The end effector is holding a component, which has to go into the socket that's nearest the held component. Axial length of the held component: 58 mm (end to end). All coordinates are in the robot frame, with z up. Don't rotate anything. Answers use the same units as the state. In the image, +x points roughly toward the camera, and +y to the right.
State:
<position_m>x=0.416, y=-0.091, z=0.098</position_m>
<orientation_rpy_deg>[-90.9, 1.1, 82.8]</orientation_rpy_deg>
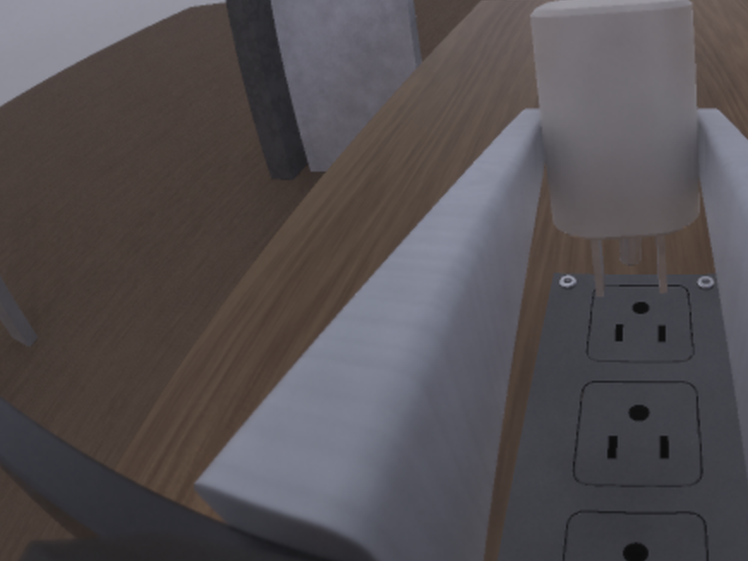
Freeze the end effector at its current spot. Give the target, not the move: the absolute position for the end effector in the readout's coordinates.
x=0.416, y=-0.091, z=0.098
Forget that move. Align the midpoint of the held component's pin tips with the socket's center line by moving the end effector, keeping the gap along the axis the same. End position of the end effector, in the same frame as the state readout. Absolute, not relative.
x=0.427, y=-0.091, z=0.098
